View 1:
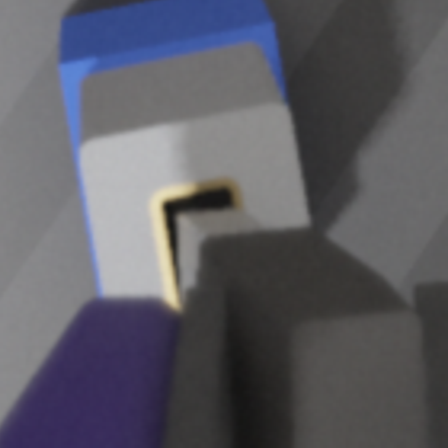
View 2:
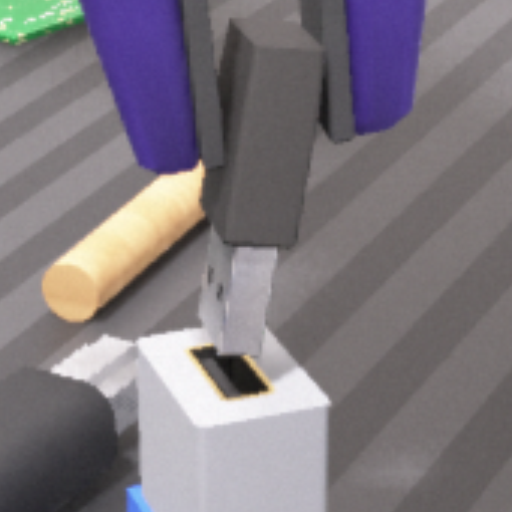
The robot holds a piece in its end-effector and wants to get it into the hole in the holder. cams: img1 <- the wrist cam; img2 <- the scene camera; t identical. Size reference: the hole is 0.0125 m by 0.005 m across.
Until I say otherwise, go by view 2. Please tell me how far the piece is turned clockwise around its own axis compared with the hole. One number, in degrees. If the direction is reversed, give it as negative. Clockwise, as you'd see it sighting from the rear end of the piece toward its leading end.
9

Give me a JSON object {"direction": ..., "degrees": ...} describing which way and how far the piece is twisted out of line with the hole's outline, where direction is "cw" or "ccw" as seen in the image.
{"direction": "cw", "degrees": 9}

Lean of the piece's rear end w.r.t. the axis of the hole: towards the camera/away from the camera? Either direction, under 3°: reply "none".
Away

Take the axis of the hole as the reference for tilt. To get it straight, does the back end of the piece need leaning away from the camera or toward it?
Toward the camera

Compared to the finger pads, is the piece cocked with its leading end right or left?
Left

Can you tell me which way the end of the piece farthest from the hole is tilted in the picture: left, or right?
Right

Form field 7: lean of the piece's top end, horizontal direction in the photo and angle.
Right, 9°
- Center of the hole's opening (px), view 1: (211, 284)
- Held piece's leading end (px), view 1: (214, 305)
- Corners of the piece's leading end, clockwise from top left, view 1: (177, 214), (244, 207), (251, 398), (184, 406)
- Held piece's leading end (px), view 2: (228, 335)
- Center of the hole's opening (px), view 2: (229, 370)
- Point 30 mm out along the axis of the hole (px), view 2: (227, 102)
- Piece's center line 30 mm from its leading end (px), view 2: (273, 53)
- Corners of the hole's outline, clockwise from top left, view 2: (188, 349), (231, 342), (272, 391), (226, 399)
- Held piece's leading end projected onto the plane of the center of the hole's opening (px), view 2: (228, 370)
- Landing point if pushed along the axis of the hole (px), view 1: (210, 285)

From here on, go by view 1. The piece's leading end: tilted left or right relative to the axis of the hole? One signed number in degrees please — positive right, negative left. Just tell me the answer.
-11

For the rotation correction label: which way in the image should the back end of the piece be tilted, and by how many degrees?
Left, 11°
